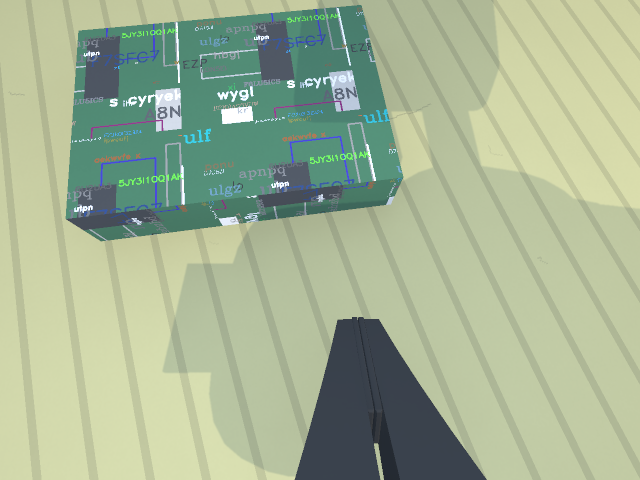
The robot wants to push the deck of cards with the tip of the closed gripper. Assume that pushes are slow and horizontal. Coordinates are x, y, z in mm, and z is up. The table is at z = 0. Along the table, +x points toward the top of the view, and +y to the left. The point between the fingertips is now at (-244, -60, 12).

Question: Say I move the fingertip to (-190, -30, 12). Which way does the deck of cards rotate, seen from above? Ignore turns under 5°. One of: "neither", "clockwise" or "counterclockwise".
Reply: neither

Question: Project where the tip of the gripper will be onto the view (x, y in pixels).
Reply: (250, 146)

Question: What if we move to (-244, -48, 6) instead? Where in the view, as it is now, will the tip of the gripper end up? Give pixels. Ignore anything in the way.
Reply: (309, 334)

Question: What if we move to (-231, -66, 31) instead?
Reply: (387, 261)

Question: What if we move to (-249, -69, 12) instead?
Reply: (390, 354)
